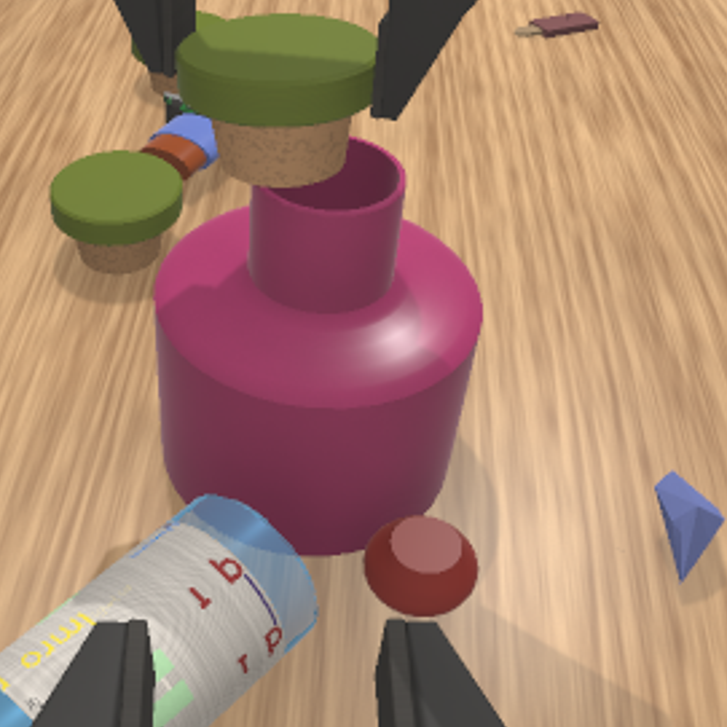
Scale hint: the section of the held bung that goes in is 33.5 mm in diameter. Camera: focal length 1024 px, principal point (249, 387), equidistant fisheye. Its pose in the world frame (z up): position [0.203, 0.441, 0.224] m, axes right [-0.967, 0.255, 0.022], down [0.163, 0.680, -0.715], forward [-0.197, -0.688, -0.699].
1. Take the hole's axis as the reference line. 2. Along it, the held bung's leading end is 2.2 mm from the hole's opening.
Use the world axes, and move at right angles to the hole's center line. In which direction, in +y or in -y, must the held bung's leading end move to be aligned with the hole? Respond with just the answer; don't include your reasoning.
+y
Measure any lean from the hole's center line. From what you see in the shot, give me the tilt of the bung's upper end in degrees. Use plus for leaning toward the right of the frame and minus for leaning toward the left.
-4°
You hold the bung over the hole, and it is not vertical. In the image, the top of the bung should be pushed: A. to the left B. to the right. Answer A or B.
B
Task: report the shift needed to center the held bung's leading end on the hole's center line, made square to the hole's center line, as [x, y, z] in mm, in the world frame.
[-10.5, 4.2, 0.0]
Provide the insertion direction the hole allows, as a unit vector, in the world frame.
[0.00, 0.00, -1.00]
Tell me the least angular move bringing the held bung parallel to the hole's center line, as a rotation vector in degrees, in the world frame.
[-6, -2, 0]
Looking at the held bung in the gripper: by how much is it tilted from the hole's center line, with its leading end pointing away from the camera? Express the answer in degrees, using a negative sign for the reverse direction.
-5
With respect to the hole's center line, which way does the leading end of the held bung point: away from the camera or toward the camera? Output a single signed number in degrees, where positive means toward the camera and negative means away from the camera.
5
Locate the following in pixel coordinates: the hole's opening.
(329, 170)
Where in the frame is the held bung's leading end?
(282, 158)
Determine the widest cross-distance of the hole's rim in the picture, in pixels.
141
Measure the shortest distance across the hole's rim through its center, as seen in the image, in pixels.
74
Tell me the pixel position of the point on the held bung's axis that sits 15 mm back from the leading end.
(281, 100)
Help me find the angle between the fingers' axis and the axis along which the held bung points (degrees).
7
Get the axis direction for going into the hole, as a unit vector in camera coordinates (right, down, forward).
[-0.02, 0.72, 0.70]
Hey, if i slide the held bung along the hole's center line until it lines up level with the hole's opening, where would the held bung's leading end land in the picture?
(282, 166)
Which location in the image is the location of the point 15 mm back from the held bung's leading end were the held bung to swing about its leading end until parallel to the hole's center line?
(285, 103)
